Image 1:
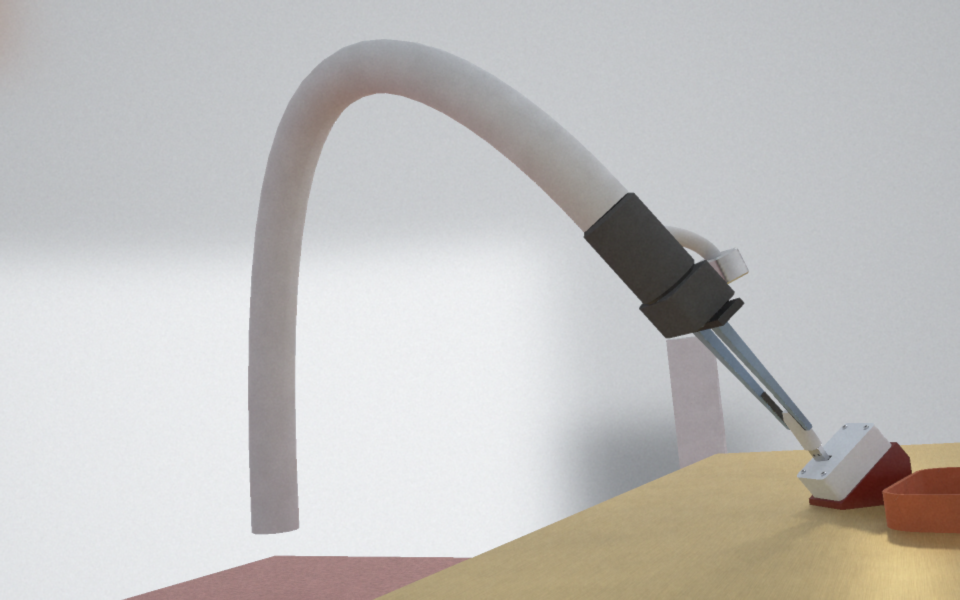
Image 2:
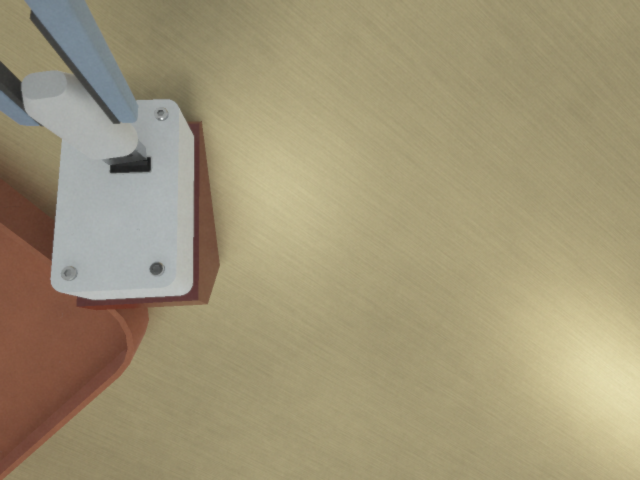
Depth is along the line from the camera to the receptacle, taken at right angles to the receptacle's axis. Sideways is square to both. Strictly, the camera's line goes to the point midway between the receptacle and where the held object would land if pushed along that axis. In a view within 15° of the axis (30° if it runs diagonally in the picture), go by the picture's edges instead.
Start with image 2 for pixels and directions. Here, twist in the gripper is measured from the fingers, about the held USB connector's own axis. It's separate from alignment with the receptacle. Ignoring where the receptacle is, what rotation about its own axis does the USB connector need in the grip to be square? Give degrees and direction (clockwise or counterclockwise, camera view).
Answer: 6° clockwise
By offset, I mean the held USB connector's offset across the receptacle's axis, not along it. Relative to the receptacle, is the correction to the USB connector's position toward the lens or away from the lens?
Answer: Toward the lens
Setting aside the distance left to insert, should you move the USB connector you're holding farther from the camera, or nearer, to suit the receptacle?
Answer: Nearer
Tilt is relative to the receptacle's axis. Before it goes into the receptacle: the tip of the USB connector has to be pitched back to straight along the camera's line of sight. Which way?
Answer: Toward the lens
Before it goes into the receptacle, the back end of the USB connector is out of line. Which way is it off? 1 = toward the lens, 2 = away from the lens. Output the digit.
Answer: 1
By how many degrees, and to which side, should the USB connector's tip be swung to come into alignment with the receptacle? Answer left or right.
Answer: 3 degrees, left
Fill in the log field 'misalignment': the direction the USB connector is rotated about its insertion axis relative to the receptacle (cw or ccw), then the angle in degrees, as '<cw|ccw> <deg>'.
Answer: ccw 6
